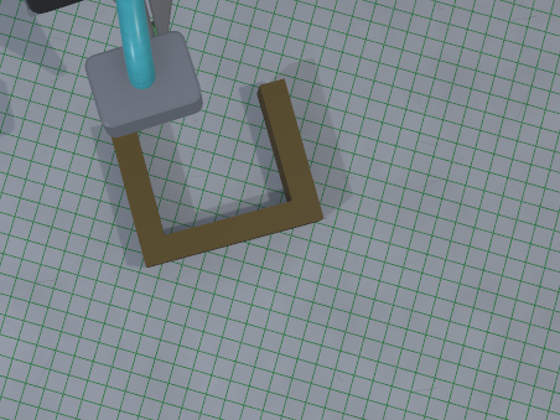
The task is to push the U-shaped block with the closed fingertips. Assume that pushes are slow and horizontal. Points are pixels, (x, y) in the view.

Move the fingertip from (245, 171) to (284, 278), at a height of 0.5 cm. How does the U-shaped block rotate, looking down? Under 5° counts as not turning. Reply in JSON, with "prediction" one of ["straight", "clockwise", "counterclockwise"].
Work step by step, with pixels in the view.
In the view, it goes mostly down.
The center of mass is at (219, 192).
The push's line passes right of the center of mass.
Pushing down, right of the center of mass, turns it clockwise.
Answer: {"prediction": "clockwise"}
